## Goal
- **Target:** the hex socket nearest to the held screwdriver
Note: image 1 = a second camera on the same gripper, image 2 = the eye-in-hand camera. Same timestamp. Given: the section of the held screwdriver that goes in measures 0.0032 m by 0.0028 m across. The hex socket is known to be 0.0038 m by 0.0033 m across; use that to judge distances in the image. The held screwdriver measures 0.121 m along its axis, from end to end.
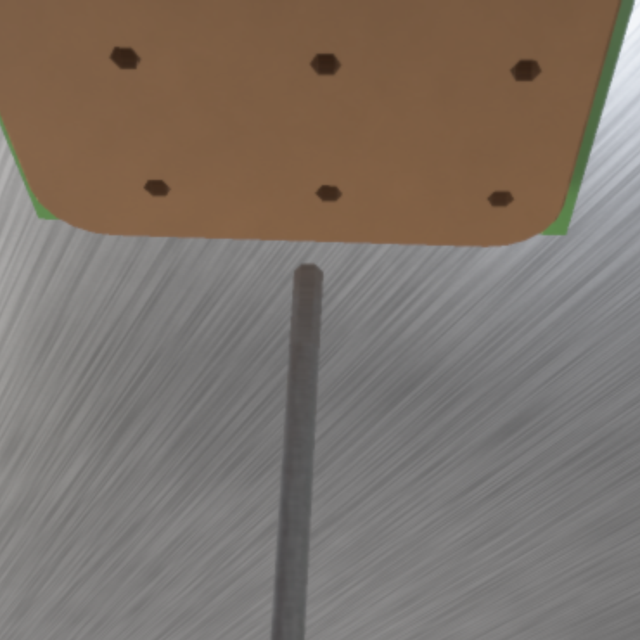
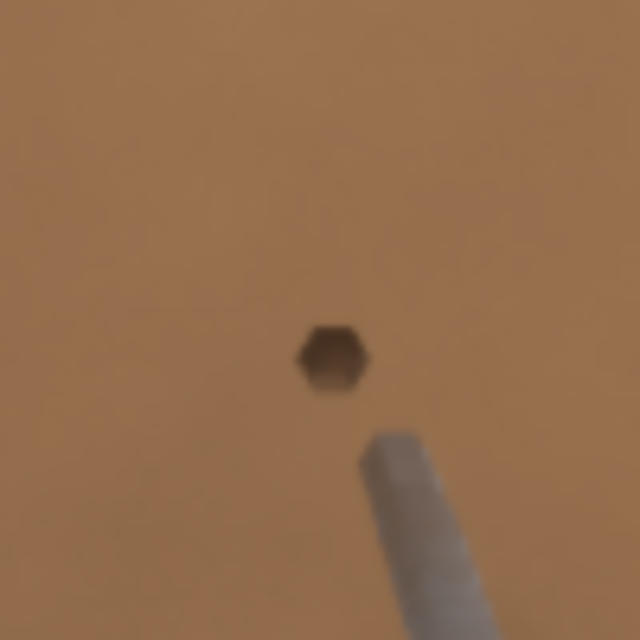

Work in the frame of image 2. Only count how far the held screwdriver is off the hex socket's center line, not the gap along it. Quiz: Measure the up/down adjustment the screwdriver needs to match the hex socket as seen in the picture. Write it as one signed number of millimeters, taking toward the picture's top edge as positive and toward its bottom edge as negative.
-1.9 mm
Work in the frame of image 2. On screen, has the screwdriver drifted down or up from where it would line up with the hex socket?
Up
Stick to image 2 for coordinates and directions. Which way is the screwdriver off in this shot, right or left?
It's off to the right.
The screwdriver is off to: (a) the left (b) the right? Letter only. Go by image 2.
b
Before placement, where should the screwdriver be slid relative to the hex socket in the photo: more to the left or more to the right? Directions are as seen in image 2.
It should be slid more to the left.
